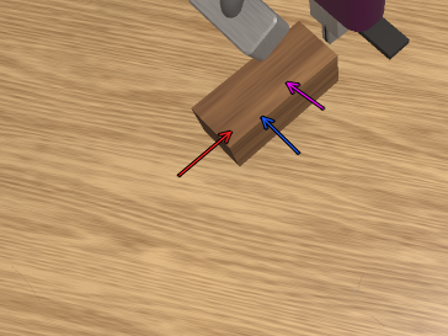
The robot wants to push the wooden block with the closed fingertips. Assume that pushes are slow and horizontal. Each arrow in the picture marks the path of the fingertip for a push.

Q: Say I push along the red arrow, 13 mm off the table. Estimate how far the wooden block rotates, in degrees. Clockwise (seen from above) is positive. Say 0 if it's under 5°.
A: 0
